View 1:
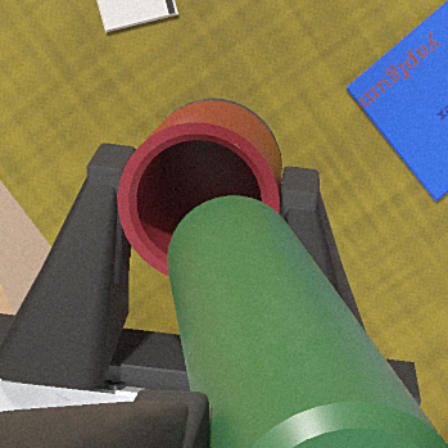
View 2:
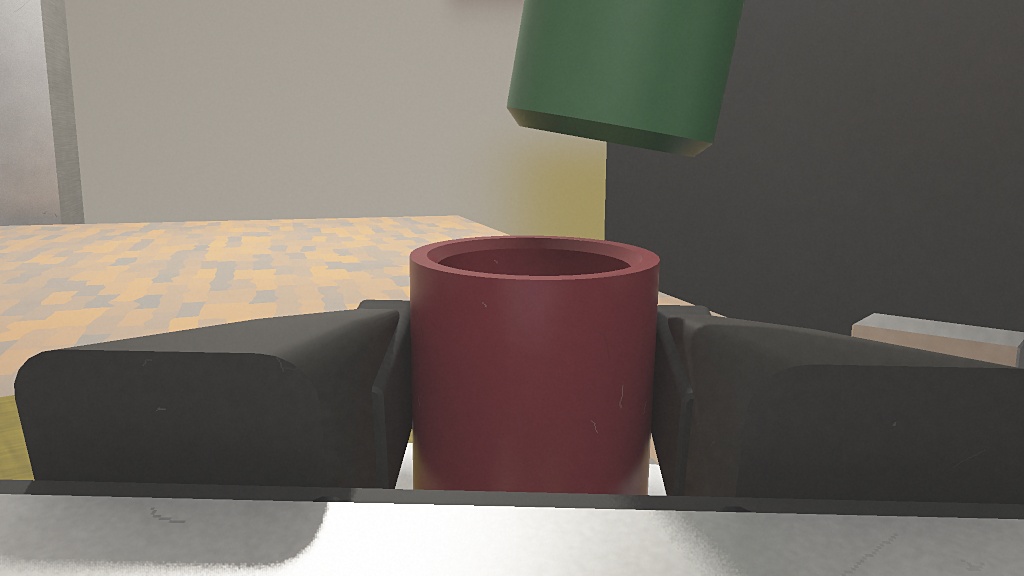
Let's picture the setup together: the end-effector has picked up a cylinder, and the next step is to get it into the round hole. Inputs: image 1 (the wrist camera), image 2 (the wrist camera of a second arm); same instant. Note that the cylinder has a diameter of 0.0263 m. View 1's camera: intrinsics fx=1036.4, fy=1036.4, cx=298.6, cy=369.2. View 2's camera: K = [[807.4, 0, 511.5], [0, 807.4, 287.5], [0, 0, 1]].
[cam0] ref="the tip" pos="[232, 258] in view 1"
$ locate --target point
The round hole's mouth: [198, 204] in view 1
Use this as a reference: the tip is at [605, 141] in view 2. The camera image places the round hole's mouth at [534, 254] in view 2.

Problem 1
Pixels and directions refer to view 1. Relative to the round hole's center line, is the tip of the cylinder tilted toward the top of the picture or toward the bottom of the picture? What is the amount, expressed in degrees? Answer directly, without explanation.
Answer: 0°
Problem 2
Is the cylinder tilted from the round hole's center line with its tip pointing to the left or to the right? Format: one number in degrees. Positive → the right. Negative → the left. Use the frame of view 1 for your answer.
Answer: -9
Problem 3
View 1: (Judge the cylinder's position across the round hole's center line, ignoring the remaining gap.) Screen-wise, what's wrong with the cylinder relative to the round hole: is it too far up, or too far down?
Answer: It's too far down on the screen.
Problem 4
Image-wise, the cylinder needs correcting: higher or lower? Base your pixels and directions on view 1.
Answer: Higher
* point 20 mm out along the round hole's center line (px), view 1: [189, 225]
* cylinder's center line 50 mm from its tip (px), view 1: [265, 336]
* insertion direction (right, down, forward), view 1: [0.00, -0.35, 0.94]
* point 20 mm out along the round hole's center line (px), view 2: [536, 107]
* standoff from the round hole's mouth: 15.9 mm
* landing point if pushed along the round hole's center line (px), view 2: [601, 264]
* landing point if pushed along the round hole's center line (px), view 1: [236, 240]
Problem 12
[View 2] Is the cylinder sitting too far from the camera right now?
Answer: No
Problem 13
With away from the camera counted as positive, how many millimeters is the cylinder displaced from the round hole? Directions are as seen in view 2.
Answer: -6.3 mm
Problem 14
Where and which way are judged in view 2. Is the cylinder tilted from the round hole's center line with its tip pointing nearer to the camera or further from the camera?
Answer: nearer
